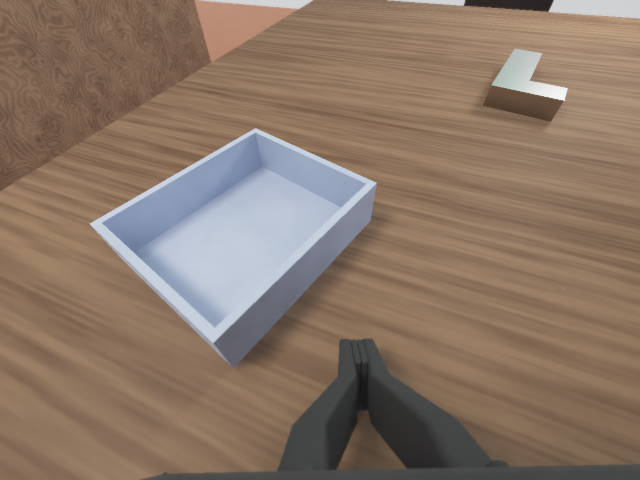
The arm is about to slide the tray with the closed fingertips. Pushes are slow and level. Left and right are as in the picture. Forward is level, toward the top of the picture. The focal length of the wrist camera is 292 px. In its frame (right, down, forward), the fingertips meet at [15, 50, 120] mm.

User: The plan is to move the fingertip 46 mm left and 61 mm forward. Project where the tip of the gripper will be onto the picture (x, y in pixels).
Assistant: [263, 246]

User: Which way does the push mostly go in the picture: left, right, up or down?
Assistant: up

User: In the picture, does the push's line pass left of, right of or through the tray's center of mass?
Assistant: Through it

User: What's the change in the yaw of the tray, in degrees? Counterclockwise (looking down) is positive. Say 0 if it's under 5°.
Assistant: 0
